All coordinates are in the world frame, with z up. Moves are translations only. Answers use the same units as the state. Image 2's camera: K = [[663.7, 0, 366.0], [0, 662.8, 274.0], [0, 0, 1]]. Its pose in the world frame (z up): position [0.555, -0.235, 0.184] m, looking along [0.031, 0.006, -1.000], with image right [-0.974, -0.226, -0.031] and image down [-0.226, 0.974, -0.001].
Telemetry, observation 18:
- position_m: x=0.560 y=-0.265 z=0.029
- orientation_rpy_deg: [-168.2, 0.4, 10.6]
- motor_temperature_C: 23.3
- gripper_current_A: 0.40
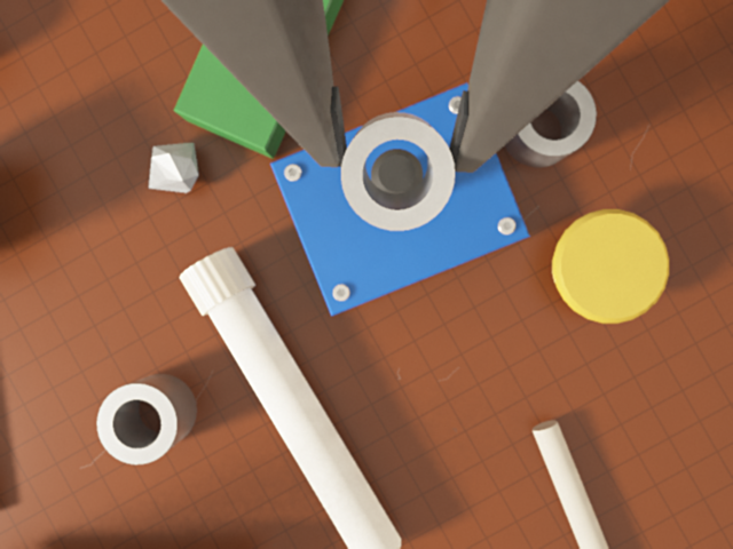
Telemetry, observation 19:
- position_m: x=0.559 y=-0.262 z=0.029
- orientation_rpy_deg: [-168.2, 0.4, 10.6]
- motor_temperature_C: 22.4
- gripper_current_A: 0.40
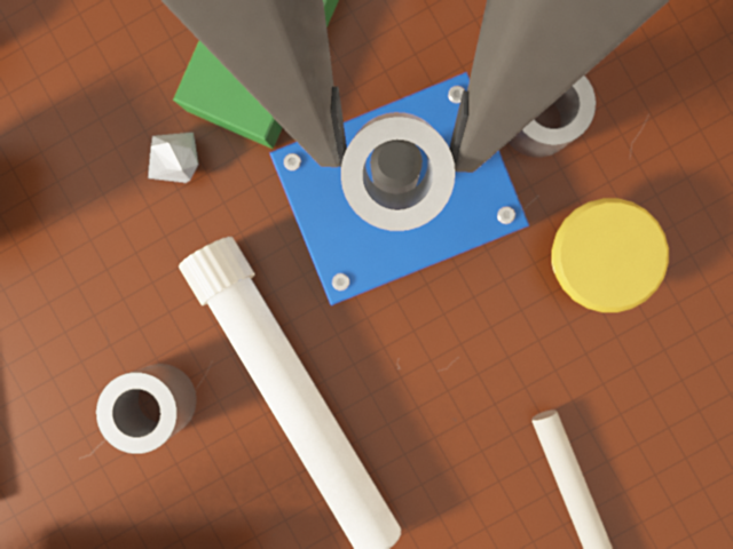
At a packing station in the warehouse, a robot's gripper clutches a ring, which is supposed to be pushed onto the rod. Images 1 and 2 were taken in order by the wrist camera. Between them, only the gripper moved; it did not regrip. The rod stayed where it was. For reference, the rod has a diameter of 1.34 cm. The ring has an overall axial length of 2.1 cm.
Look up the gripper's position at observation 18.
x=0.560 y=-0.265 z=0.029
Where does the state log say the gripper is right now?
x=0.559 y=-0.262 z=0.029
